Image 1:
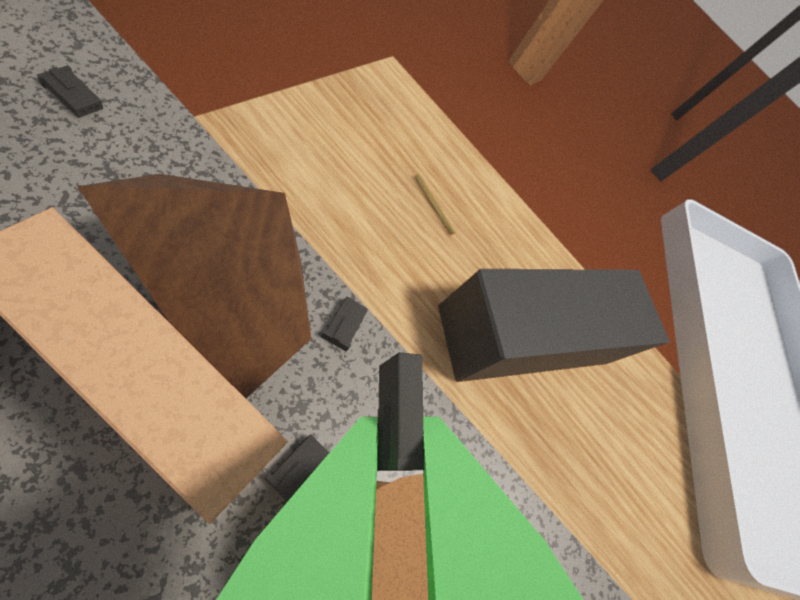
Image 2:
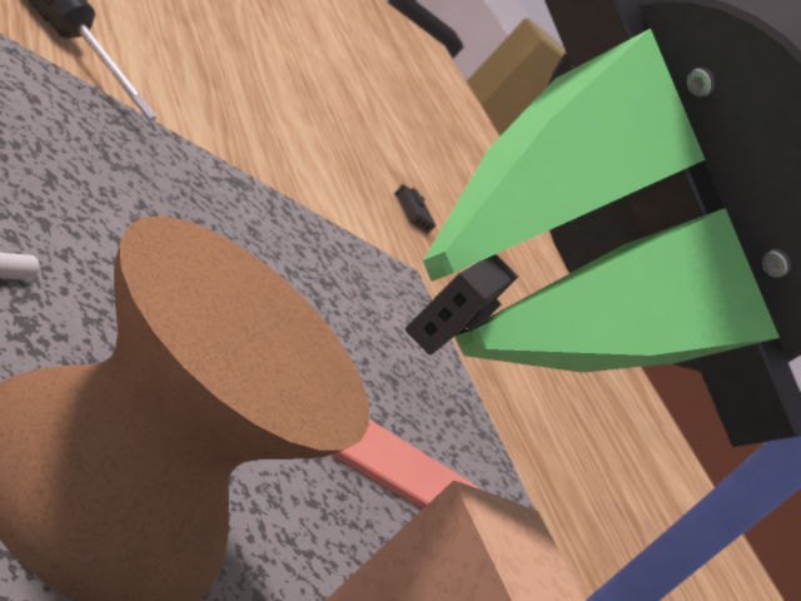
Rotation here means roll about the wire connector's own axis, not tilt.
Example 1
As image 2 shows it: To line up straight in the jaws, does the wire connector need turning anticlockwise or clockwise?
clockwise
